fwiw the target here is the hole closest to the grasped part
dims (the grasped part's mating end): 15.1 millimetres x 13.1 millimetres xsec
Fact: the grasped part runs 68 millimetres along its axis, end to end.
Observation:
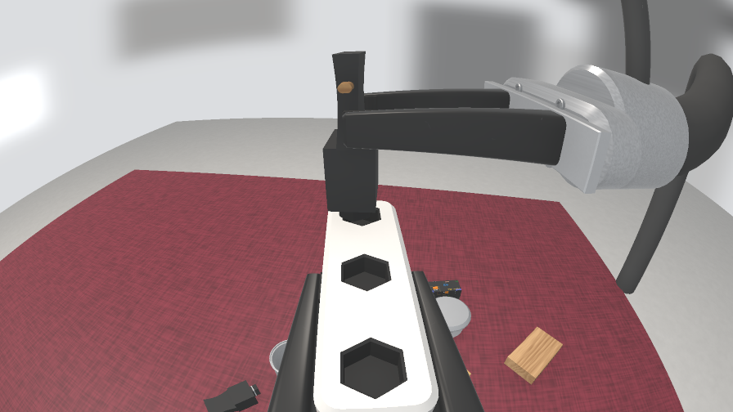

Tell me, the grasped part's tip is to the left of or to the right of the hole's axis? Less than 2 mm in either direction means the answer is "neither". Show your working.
Tip at (355, 213), hole at (361, 214)
Gap along the axis ≈ 0.8 mm
Pushed straight in, it lands at (355, 214)
Its miss has a component of 6.1 px to the left
Scale that way ≈ 2.26 px/mm
Offset = 6.1 / 2.26 = 2.7 mm
Answer: Left
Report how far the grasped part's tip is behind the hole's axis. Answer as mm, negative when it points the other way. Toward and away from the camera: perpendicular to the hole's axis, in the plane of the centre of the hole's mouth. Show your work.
Tip at (355, 213), hole at (361, 214)
Gap along the axis ≈ 0.8 mm
Pushed straight in, it lands at (355, 214)
Its miss has a component of 0.4 px toward the viewer
Scale that way ≈ 1.19 px/mm
Offset = 0.4 / 1.19 = 0.3 mm
Answer: -0.3
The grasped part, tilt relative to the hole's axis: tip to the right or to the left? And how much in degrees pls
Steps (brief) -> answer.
Tip at (355, 213)
50 mm back along its center line: (351, 98)
If it were straight, that would be at (355, 98)
The difference has a component of 3.3 px to the left
At about 2.67 px/mm, that's 3.3 / 2.67 = 1.2 mm
Its tail end leans asin(1.2 / 50) = 1° that way, so its tip points to the right
Answer: Right, 1°
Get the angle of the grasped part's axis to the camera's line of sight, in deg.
58°
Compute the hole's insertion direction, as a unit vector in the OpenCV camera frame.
[-0.01, 0.86, 0.50]
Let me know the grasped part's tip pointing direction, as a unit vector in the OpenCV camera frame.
[0.01, 0.86, 0.50]
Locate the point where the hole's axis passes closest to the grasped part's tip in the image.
(361, 212)
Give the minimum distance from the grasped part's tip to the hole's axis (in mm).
2.7 mm
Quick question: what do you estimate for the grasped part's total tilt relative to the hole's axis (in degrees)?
1°
